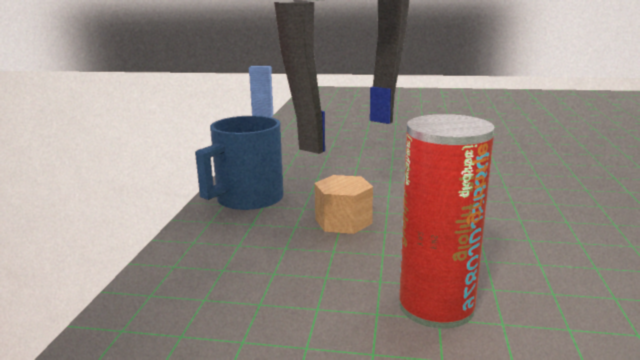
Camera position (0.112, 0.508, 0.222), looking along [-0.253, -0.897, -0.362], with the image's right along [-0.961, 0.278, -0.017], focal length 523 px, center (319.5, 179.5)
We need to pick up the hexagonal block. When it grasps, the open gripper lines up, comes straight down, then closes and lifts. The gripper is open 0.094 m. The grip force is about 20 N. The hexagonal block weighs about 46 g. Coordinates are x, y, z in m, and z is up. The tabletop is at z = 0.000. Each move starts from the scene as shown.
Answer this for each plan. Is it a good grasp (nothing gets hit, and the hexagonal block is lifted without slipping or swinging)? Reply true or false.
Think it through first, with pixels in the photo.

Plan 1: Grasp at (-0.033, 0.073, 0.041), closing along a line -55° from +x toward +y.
Open fingertips: (304, 172) and (384, 193)
Their height above the table: 0.041 m
Way in: clear.
Between the pads: nothing. They close 0.003 m short of it.
Answer: false

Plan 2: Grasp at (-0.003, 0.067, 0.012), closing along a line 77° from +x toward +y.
Open fingertips: (309, 193) and (313, 234)
Their height above the table: 0.012 m
Way in: clear.
The fingers overlap it by 0.027 m from their tips.
They meet a corner or a slope.
That's too steep for friction to hold.
Answer: false

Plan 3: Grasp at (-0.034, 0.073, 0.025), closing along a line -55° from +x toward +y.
Open fingertips: (305, 187) and (385, 210)
Their height above the table: 0.025 m
Way in: clear.
The fingers overlap it by 0.014 m from their tips.
Width at the pads: 0.048 m
Once gripped, the pads press on it head-on.
Weight: about 46 g
Center of mass: (343, 203), 0.000 m horizontally from the middle of where it's gripped
The pads can hold that.
Answer: true

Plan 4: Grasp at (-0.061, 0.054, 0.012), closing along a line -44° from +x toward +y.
Open fingertips: (321, 191) and (407, 207)
Their height above the table: 0.012 m
Way in: clear.
The fingers overlap it by 0.026 m from their tips.
They meet a corner or a slope.
That's too steep for friction to hold.
Answer: false

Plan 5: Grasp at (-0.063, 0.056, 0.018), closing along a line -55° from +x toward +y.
Open fingertips: (328, 183) and (407, 205)
Their height above the table: 0.018 m
Way in: clear.
The fingers overlap it by 0.020 m from their tips.
They only catch its edge, so the first finger pushes it aside.
Answer: false
